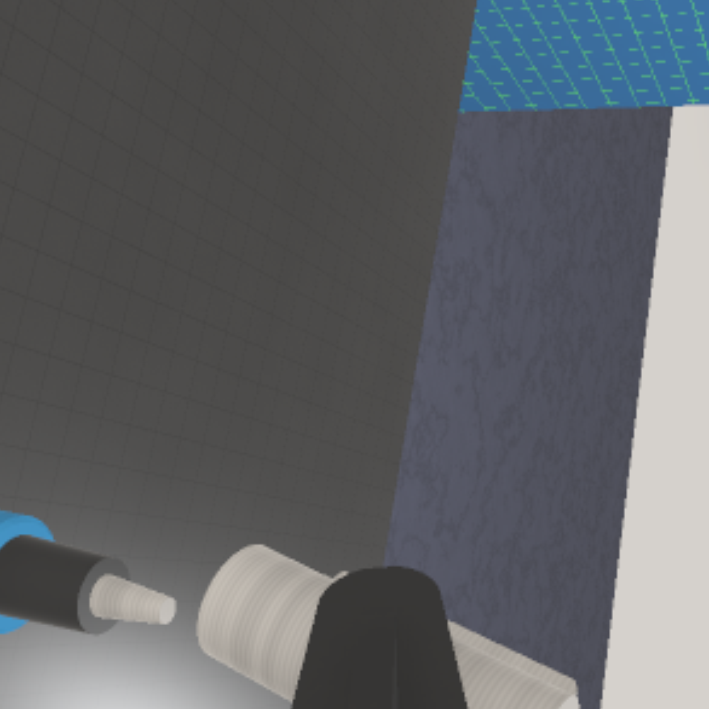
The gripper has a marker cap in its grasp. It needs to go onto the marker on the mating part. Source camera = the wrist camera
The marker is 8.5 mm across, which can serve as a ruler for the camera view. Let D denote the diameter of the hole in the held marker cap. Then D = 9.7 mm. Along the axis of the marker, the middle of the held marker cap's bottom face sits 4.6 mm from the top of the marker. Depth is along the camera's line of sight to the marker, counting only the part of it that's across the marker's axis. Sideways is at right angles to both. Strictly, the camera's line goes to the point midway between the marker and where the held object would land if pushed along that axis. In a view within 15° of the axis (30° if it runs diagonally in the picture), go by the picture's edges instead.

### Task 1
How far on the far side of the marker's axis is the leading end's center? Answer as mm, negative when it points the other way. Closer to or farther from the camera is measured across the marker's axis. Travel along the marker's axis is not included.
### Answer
4.1

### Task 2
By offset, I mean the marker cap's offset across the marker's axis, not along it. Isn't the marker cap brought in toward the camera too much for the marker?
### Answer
No

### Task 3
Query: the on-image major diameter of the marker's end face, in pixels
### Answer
28 px

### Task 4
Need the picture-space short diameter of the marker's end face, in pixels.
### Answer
15 px

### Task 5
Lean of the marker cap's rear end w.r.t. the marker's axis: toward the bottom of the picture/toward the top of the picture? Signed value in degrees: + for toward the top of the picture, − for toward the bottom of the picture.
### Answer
-12

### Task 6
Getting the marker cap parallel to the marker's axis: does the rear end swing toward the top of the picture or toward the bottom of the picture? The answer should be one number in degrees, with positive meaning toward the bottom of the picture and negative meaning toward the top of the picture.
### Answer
-12

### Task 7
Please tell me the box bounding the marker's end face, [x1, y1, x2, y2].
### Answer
[159, 597, 175, 624]

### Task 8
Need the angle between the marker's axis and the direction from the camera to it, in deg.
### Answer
54°

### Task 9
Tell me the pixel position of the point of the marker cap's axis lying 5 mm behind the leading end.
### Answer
[274, 619]

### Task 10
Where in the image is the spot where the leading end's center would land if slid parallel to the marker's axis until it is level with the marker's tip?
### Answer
[198, 590]

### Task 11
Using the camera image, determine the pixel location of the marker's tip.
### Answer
[167, 610]

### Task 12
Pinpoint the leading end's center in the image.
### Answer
[235, 598]

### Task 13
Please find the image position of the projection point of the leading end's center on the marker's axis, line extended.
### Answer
[206, 619]

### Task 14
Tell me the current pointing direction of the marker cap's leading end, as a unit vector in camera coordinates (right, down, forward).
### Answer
[-0.84, -0.26, 0.48]
